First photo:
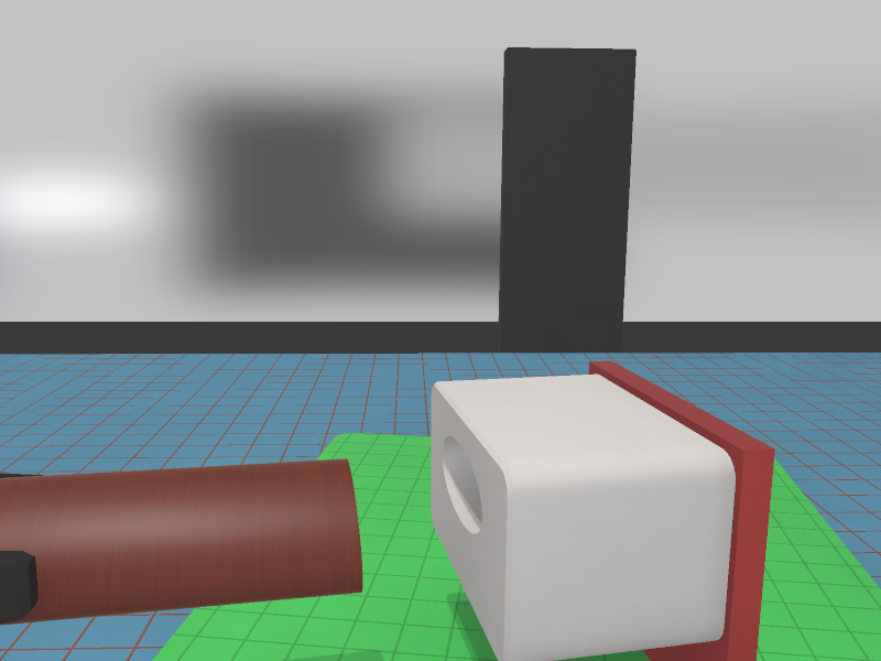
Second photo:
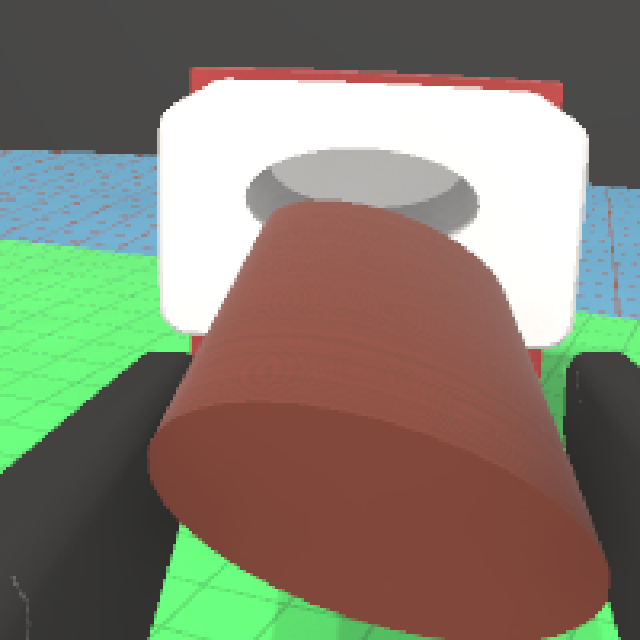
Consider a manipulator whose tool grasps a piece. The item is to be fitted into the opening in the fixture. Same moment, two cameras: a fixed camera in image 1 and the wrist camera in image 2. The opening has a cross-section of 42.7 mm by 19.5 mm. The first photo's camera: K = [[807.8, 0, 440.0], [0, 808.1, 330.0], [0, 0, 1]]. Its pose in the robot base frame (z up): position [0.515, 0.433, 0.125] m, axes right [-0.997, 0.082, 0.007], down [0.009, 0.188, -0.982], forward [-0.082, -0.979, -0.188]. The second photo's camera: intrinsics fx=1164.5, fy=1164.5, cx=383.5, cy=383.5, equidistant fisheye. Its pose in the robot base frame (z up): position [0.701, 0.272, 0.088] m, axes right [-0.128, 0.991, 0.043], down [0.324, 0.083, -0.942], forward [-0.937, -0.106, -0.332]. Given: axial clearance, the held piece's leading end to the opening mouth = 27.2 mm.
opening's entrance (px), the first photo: (460, 482)
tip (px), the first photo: (353, 520)
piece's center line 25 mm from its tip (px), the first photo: (245, 528)
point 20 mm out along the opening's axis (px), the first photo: (380, 488)
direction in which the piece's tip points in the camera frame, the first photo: [0.98, -0.02, 0.20]
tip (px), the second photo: (385, 268)
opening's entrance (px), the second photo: (362, 201)
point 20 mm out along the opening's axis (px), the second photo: (360, 222)
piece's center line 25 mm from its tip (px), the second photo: (385, 309)
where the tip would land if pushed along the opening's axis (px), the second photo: (385, 233)
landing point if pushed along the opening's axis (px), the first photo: (464, 511)
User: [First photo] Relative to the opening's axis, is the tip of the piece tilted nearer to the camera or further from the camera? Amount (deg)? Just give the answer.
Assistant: 0°
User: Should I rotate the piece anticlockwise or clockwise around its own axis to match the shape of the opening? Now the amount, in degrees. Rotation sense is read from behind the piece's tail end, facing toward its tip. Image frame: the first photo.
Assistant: anticlockwise, 18°
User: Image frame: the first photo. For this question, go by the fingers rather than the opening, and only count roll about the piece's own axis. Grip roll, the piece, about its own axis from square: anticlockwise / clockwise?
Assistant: clockwise
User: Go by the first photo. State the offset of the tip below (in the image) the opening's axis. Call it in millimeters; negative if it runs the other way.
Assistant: 7.2
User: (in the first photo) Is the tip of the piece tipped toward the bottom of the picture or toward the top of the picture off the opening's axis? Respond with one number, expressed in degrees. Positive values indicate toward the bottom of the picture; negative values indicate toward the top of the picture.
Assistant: 0
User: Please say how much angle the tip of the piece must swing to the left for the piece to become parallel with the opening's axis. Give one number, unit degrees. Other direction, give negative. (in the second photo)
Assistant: 0
